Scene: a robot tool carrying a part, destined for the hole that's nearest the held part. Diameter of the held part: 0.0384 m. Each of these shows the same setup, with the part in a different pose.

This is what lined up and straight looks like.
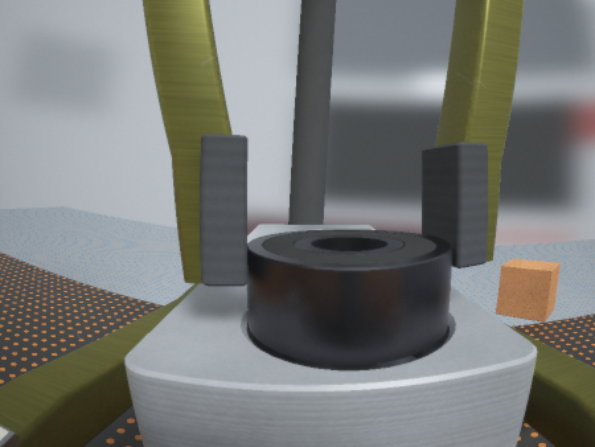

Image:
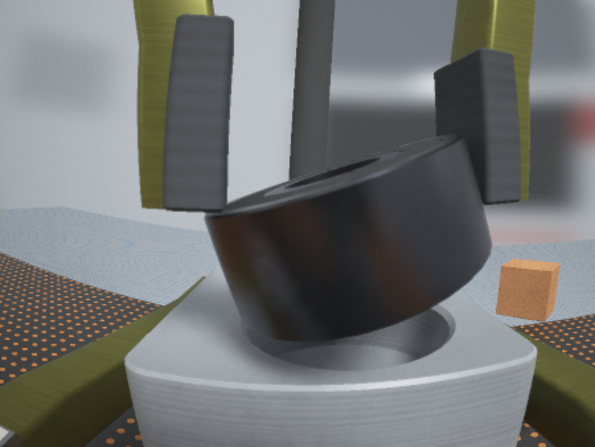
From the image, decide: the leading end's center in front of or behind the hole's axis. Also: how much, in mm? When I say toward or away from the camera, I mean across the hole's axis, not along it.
in front, 15 mm
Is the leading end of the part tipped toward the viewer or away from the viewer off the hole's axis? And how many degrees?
away, 6 degrees
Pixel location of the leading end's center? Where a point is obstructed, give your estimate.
(363, 269)

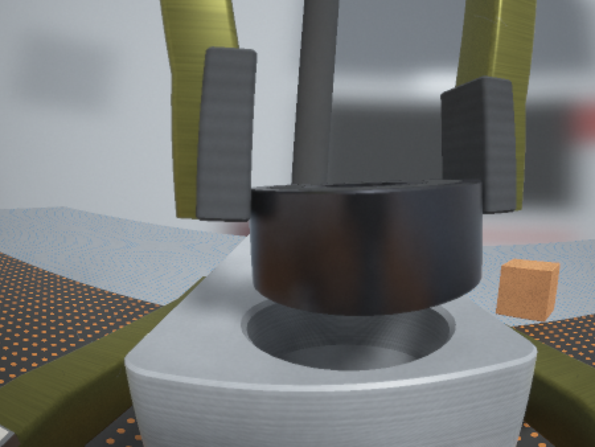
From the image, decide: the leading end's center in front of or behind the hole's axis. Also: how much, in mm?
in front, 7 mm
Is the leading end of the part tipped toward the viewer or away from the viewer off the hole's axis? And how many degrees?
away, 1 degree
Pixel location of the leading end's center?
(367, 273)

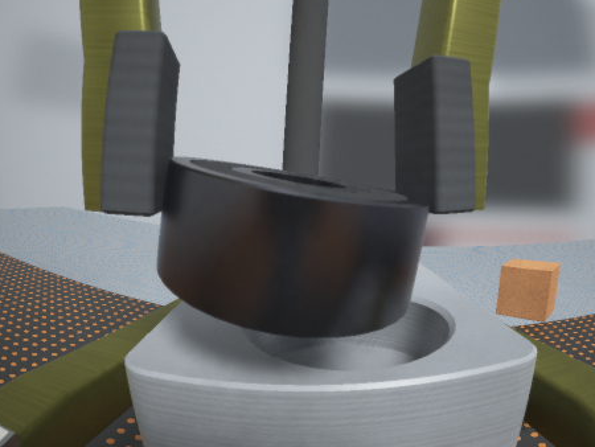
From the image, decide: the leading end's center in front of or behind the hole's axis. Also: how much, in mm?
in front, 14 mm
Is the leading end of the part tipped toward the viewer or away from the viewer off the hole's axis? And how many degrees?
away, 3 degrees
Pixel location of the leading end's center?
(284, 277)

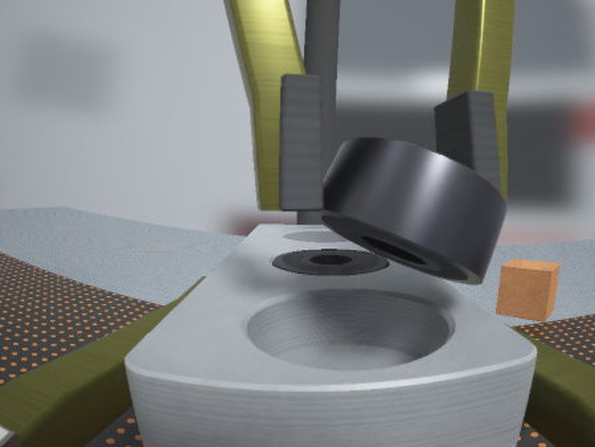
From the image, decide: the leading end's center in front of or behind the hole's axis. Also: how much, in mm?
behind, 6 mm
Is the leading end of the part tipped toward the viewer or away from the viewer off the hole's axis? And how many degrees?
toward, 18 degrees
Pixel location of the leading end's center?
(393, 250)

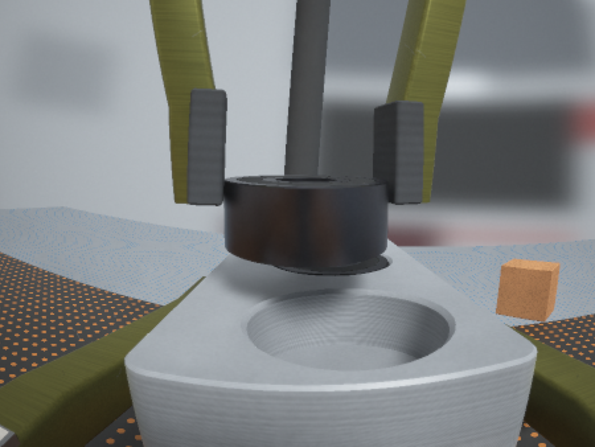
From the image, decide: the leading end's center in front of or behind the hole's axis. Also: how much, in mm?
behind, 18 mm
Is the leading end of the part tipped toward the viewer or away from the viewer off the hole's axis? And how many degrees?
away, 3 degrees
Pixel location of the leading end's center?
(306, 243)

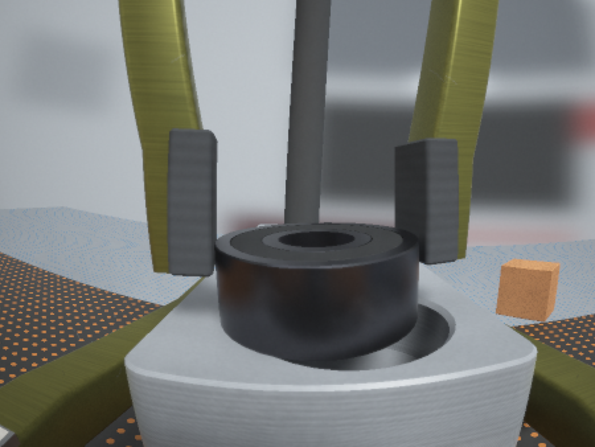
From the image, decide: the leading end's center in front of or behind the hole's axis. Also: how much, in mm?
behind, 1 mm
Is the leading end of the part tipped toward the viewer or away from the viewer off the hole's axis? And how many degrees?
away, 2 degrees
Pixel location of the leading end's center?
(318, 312)

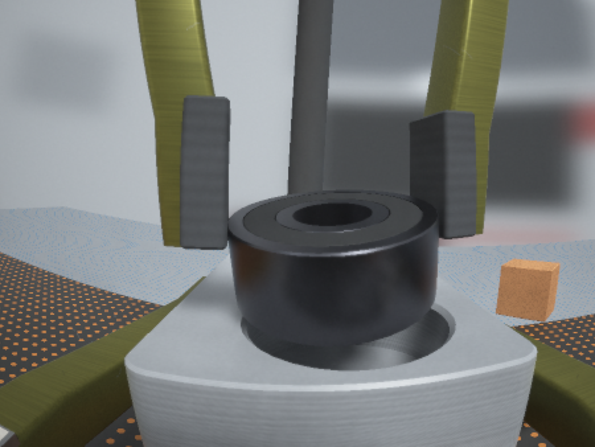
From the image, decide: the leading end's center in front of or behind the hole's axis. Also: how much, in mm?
behind, 1 mm
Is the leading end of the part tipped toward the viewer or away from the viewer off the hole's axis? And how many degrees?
away, 11 degrees
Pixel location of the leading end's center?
(336, 287)
